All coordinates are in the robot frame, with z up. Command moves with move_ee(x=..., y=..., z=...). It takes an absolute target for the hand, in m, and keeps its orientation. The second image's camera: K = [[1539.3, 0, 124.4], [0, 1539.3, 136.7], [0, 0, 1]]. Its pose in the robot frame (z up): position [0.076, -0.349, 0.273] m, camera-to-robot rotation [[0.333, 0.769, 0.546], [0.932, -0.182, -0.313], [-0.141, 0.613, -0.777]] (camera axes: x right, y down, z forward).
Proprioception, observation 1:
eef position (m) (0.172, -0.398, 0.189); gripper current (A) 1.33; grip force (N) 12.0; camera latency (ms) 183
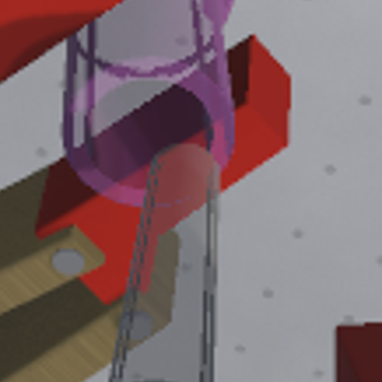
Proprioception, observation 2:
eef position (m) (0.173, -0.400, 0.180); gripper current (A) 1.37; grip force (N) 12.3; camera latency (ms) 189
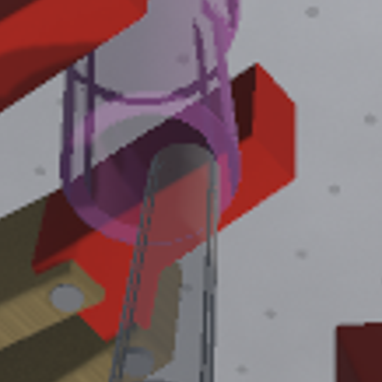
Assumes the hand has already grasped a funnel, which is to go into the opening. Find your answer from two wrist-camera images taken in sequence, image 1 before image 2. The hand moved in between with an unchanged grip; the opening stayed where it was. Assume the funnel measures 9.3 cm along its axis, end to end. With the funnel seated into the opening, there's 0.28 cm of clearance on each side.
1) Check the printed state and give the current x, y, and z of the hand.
(0.173, -0.400, 0.180)
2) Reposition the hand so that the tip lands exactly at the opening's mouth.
move_ee(x=0.173, y=-0.404, z=0.179)
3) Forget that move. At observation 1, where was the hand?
(0.172, -0.398, 0.189)
